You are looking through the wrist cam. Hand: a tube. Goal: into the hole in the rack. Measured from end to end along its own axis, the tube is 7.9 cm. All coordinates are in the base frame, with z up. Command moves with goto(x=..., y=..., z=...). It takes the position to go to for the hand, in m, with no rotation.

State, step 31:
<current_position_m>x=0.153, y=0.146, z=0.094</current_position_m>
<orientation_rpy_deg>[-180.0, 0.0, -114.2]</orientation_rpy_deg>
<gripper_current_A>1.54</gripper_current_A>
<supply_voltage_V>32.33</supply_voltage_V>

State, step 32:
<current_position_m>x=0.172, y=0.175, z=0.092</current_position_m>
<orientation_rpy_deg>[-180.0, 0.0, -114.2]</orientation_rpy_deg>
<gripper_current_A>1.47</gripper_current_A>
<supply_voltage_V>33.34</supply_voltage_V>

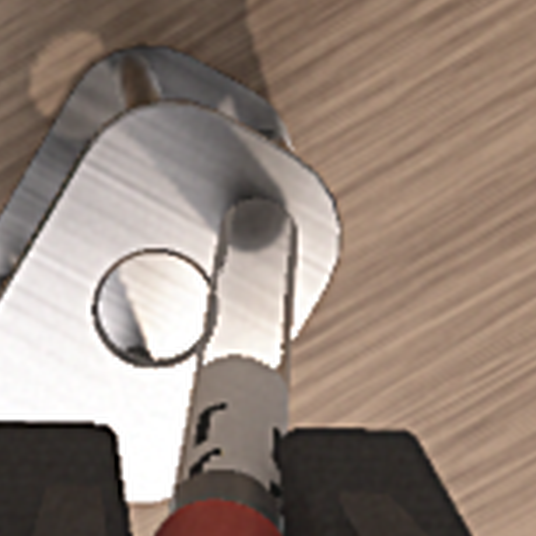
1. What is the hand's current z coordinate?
0.092

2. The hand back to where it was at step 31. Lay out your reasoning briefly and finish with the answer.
Now at x=0.172, y=0.175, z=0.092
Move by x=-0.019, y=-0.029, z=0.002
x: 0.172 - 0.019 = 0.153
y: 0.175 - 0.029 = 0.146
z: 0.092 + 0.002 = 0.094
So: goto(x=0.153, y=0.146, z=0.094)

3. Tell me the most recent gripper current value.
1.47 A
